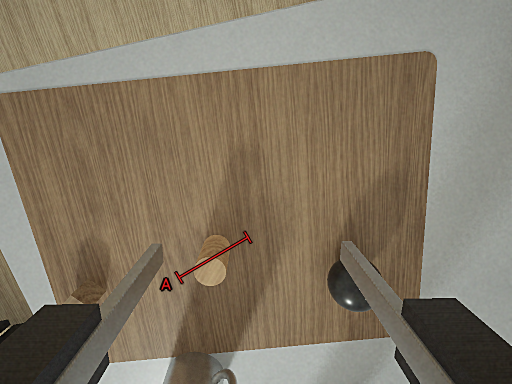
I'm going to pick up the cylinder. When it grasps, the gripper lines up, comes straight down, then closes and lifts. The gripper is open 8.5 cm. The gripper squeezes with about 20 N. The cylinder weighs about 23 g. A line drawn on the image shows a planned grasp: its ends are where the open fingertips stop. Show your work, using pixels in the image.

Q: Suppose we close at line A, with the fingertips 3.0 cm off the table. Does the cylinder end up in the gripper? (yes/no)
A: Open fingertips: [179, 277] and [247, 237]
Way in: clear.
The fingers overlap it by 2.1 cm from their tips.
Width at the pads: 3.0 cm
Once gripped, the pads press on it head-on.
Weight: about 23 g
Center of mass: [213, 258], 0.3 cm horizontally from the middle of where it's gripped
The pads can hold that.
Answer: yes
